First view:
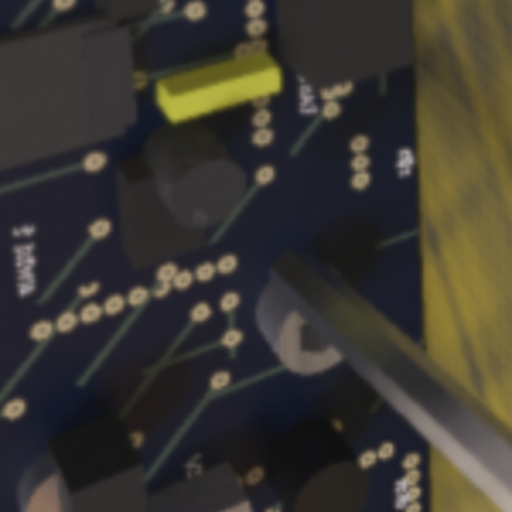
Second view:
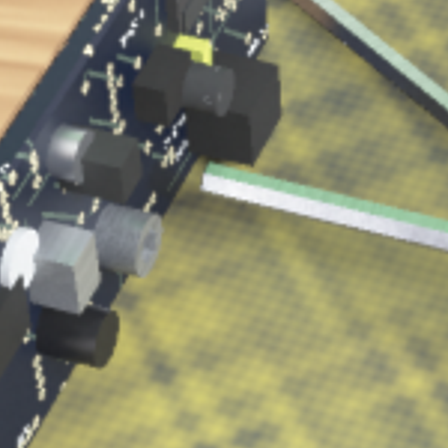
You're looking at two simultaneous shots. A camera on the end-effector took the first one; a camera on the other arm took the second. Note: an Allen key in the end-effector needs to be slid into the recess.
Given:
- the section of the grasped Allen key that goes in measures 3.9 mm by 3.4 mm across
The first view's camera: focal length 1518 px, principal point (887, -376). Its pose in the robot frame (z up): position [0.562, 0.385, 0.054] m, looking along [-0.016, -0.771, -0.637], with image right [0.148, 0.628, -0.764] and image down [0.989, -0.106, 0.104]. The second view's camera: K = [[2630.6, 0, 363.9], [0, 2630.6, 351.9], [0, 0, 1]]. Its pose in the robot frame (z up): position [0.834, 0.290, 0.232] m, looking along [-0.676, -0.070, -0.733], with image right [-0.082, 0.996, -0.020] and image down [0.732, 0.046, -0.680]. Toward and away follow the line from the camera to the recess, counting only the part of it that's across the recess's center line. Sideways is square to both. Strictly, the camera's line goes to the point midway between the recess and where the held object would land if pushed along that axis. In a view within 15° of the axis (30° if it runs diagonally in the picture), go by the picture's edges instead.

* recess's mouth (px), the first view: (322, 330)
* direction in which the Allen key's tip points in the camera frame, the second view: [-0.96, -0.24, 0.15]
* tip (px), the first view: (289, 269)
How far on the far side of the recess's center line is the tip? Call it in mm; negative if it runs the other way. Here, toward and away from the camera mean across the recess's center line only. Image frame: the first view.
-10.2
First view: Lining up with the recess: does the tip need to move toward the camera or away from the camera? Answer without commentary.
away
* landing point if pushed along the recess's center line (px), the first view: (275, 249)
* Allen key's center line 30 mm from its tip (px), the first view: (466, 431)
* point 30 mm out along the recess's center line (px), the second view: (387, 304)
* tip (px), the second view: (205, 177)
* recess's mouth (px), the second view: (149, 246)
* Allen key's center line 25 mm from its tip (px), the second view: (406, 227)
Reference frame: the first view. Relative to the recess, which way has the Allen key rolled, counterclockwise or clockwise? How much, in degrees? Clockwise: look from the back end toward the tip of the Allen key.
0°
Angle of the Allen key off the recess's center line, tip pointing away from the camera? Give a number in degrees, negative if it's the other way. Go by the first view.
2
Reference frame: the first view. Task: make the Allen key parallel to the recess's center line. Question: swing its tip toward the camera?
yes
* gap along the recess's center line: 3.5 mm
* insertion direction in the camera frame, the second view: [-0.94, -0.24, 0.25]
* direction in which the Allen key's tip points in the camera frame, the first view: [-0.70, -0.08, 0.71]
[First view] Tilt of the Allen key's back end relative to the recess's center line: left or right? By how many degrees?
right, 6°
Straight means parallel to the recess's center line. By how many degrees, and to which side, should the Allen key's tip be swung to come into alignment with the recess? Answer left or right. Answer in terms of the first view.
6 degrees, right
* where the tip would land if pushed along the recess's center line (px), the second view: (177, 171)
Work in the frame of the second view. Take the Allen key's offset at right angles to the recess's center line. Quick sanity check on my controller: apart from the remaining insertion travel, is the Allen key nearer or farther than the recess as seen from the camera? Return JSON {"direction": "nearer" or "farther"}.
{"direction": "farther"}
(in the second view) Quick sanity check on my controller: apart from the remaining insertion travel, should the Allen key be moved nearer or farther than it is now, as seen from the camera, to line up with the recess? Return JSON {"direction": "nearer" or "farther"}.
{"direction": "nearer"}
